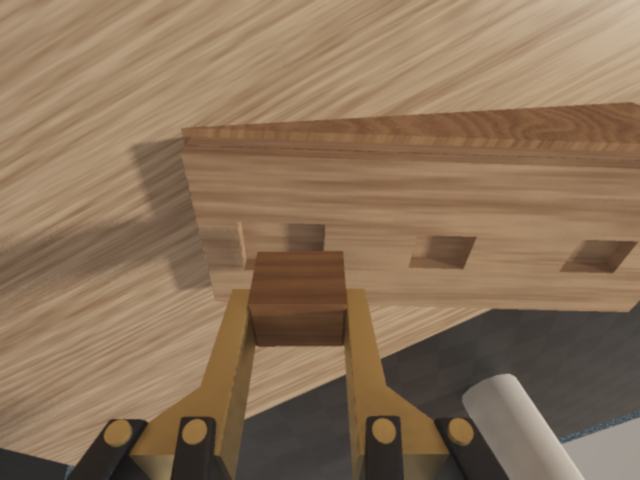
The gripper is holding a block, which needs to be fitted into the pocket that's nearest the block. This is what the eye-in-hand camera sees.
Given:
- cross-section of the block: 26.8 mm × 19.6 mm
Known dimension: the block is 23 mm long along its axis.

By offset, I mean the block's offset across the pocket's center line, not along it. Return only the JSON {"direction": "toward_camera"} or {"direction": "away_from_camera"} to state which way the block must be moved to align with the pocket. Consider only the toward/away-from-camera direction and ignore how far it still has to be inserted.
{"direction": "away_from_camera"}
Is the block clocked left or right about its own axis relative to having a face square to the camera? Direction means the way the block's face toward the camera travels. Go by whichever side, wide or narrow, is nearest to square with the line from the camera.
left
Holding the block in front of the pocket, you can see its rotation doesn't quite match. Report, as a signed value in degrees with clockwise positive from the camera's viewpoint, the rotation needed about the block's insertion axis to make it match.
+2 degrees
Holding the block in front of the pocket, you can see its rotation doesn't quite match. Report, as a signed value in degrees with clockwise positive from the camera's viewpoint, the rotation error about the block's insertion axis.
-2 degrees
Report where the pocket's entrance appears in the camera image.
(282, 248)
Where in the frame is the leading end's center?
(301, 271)
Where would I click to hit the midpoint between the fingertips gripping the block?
(299, 309)
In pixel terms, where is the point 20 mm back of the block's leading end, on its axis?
(299, 320)
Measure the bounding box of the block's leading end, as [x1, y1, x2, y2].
[261, 251, 339, 289]
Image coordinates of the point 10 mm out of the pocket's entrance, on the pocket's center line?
(280, 267)
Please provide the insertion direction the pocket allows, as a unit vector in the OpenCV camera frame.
[0.00, -0.65, 0.76]
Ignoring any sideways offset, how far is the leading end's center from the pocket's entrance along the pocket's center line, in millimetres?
14.7 mm
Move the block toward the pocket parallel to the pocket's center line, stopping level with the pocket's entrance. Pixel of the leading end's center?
(303, 242)
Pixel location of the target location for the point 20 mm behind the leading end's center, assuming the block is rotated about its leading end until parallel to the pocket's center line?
(298, 320)
